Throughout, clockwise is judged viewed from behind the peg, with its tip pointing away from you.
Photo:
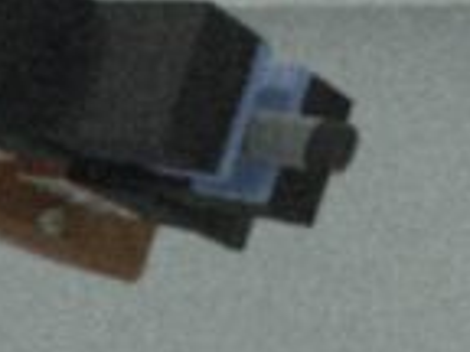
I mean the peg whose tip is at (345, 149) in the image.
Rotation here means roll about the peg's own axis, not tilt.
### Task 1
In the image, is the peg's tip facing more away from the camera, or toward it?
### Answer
toward
